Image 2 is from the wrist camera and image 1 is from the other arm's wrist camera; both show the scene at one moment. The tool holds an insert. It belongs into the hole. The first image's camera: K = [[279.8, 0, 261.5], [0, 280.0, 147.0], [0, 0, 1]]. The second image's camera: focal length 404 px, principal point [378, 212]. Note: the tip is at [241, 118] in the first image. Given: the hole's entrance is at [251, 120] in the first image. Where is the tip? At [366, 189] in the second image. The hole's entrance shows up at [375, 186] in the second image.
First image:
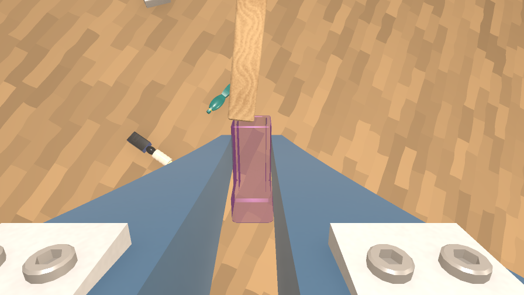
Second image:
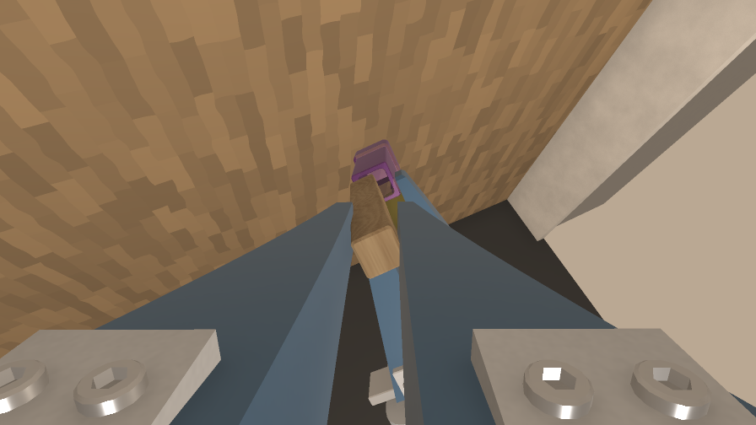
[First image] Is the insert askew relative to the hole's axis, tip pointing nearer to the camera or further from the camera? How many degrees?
2 degrees nearer
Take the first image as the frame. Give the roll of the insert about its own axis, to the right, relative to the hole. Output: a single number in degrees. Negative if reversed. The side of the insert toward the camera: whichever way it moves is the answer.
-1
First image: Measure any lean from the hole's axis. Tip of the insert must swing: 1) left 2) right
2
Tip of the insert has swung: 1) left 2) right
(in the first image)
1
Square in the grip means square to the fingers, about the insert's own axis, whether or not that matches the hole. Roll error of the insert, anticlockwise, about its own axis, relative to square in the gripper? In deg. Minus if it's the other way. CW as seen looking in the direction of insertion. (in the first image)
23
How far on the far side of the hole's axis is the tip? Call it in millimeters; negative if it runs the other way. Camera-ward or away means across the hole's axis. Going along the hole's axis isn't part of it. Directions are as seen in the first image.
1
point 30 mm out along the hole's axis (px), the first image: [250, 47]
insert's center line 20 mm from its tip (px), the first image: [245, 71]
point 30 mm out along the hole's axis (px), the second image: [374, 209]
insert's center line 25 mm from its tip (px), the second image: [369, 203]
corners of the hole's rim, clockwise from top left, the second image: [356, 179], [383, 167], [395, 192], [369, 204]
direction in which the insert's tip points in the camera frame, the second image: [-0.07, -0.26, 0.96]
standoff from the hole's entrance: 1 mm
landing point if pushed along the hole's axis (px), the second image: [366, 189]
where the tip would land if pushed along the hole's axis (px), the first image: [241, 120]
